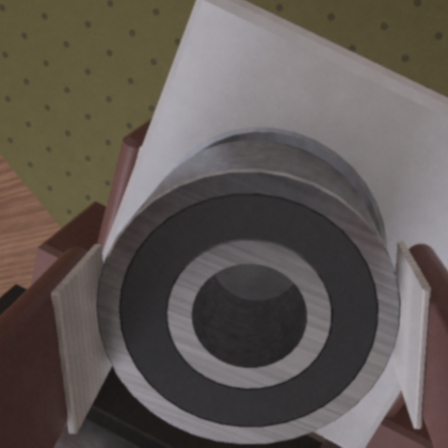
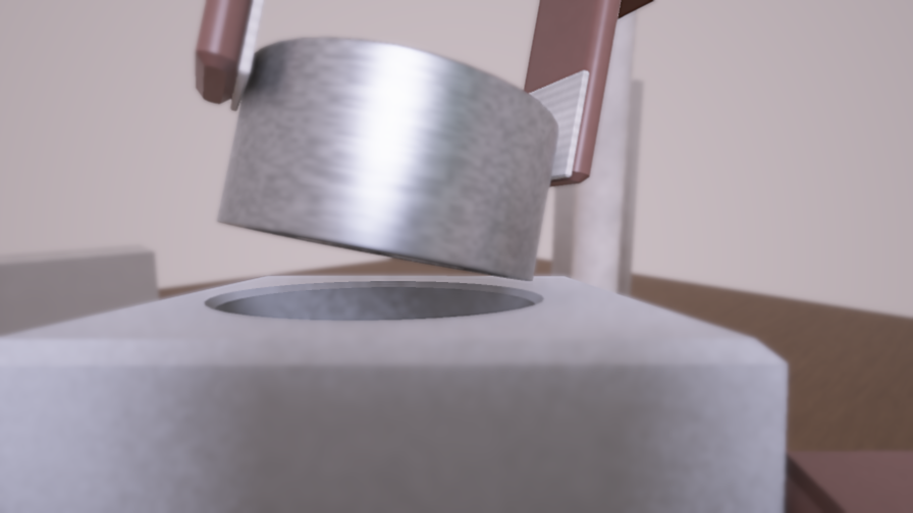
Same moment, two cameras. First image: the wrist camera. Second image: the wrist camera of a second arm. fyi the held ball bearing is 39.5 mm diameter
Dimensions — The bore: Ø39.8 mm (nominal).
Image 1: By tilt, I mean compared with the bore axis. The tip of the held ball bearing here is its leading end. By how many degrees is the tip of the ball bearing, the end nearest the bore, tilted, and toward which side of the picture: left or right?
11° to the left
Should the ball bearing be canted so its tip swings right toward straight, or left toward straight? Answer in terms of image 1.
Right
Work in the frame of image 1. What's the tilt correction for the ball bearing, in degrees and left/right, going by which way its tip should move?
11° right
